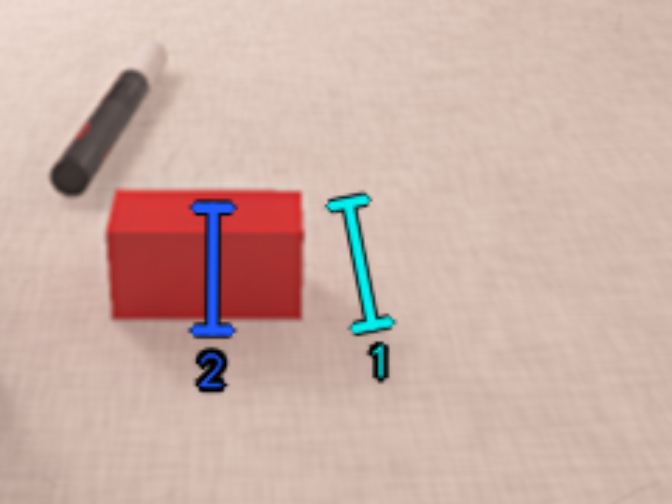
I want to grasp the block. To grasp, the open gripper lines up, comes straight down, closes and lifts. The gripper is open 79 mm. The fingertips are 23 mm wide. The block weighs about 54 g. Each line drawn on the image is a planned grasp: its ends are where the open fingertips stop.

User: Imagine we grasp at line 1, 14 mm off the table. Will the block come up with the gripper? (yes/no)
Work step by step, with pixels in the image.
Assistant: Open fingertips: [348, 202] and [372, 325]
Way in: clear.
Between the pads: nothing. They close 7 mm to the side of it.
Answer: no
